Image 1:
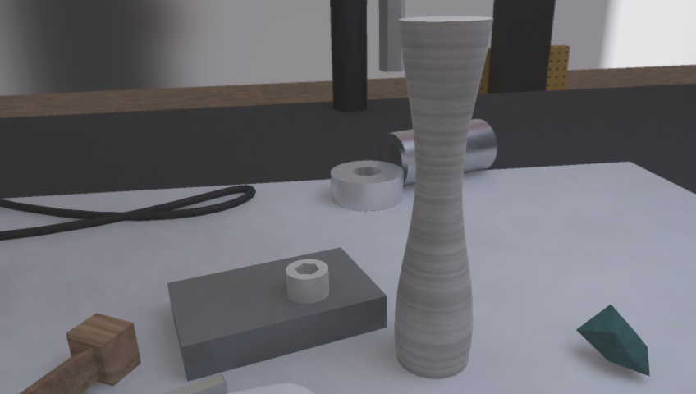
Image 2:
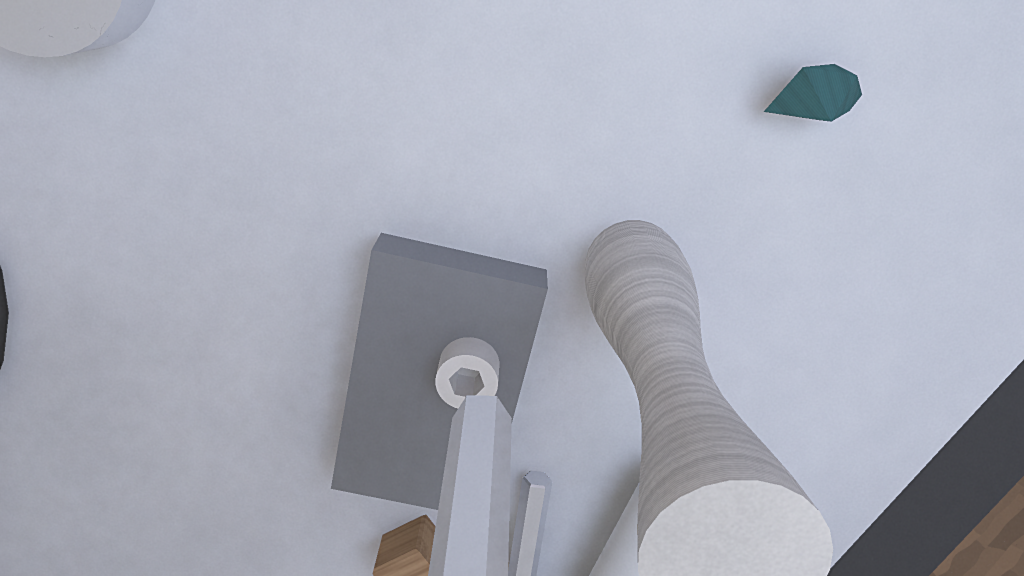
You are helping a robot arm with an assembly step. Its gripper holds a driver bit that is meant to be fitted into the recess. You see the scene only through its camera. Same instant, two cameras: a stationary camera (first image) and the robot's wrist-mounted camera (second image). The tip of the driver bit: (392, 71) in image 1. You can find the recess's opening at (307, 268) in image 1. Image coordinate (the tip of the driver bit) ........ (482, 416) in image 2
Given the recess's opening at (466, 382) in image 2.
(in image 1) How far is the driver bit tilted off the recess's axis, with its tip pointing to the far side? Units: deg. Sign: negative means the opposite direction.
1
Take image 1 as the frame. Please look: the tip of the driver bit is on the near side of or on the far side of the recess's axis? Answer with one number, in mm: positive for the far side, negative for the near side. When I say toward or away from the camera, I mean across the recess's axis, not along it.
13.9
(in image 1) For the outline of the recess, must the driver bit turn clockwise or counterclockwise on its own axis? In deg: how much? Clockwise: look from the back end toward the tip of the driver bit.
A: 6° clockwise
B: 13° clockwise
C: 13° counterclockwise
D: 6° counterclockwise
B
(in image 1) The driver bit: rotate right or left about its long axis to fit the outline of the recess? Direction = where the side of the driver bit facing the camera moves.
left
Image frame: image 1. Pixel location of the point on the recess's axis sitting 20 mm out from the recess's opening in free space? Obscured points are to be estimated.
(304, 223)
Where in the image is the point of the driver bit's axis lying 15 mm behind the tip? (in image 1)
(392, 29)
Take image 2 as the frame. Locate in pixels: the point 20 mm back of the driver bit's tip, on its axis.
(475, 492)
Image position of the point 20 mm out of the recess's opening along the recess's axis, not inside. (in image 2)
(460, 422)
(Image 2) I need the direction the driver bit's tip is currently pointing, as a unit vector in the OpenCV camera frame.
[0.01, -0.39, 0.92]
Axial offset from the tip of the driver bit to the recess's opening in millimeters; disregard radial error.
75.8 mm
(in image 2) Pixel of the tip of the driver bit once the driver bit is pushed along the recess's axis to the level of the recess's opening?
(498, 257)
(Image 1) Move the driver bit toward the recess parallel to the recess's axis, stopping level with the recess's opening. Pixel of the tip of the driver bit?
(390, 251)
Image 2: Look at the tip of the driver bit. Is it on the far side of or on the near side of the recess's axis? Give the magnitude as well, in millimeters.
near side, 37.3 mm
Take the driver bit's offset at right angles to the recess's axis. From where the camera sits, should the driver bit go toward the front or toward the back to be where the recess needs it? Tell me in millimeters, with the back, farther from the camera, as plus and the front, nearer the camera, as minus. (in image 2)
+37.3 mm
